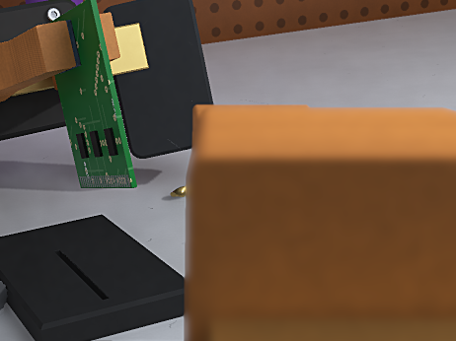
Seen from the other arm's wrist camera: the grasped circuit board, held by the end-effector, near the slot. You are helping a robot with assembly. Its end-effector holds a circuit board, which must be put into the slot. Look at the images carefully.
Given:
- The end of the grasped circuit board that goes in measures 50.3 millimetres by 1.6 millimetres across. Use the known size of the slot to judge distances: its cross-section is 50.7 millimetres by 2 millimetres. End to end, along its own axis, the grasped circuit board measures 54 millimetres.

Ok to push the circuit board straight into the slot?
No. Tilt the circuit board's top 6 degrees to the right and 13 degrees toward the viewer, pivoting on its bottom. Move the circuit board 12.0 mm to the left and 12.2 mm away from the viewer. Then guide it straight in.
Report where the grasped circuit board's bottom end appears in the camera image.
[106, 187]
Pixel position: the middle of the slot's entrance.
[79, 272]
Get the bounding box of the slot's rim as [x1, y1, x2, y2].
[54, 249, 108, 299]
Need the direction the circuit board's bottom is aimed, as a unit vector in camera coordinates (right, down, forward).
[0.21, 0.96, 0.17]
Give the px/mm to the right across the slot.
3.0
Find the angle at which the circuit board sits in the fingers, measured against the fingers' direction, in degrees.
90
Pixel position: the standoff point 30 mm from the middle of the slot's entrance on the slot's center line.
[68, 187]
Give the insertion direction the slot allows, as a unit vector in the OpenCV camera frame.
[0.09, 0.92, 0.37]
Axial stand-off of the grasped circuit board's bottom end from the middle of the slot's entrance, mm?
32.0 mm
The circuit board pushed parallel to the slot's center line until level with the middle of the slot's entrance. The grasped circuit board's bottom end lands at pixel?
[117, 282]
